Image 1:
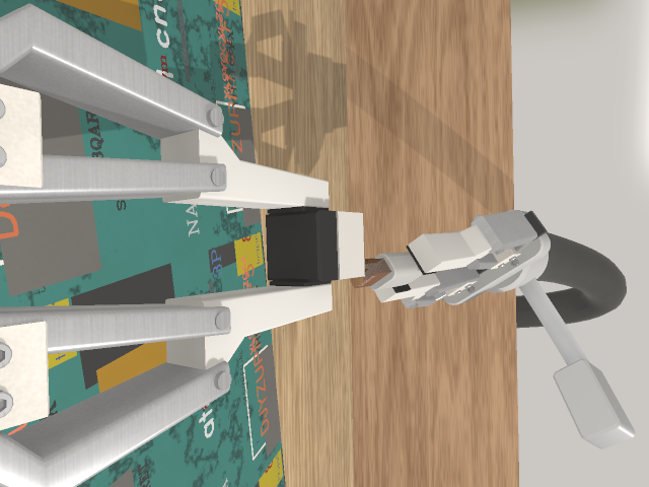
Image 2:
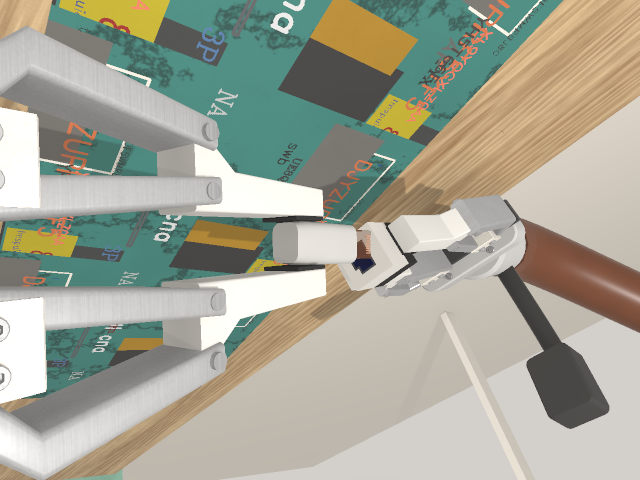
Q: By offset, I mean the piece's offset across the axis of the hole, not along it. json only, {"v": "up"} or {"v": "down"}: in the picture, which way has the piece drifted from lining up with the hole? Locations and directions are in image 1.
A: {"v": "down"}
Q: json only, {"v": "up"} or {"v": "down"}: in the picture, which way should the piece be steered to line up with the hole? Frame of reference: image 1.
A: {"v": "up"}
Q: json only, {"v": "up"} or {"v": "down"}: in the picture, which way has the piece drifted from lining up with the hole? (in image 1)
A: {"v": "down"}
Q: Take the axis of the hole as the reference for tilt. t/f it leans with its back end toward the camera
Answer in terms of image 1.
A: false
